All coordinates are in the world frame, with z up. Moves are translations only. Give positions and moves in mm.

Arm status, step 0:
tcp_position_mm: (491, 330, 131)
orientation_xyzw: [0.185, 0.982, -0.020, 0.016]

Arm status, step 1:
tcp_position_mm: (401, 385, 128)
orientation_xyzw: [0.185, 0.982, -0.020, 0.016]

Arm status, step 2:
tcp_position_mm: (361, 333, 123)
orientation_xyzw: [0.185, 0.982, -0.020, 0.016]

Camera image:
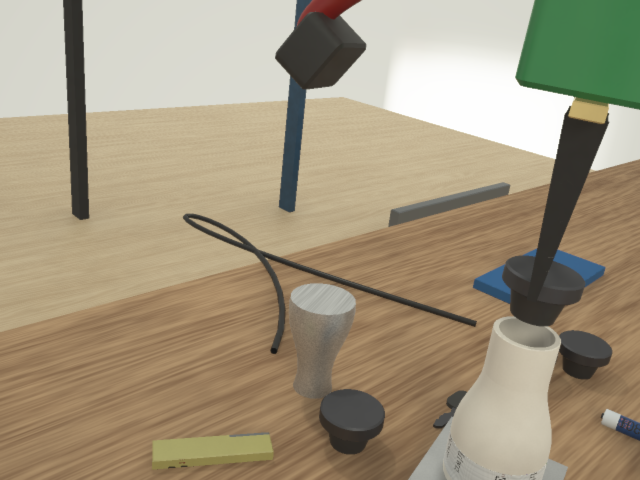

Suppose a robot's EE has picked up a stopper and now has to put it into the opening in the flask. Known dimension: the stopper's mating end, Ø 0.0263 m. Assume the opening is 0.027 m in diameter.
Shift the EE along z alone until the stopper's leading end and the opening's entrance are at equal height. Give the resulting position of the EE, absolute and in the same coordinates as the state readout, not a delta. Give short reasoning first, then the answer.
Now at (361, 333, 123)
Move by (0, 0, -9)
x: 361 + 0 = 361
y: 333 + 0 = 333
z: 123 - 9 = 114
Final answer: (361, 333, 114)
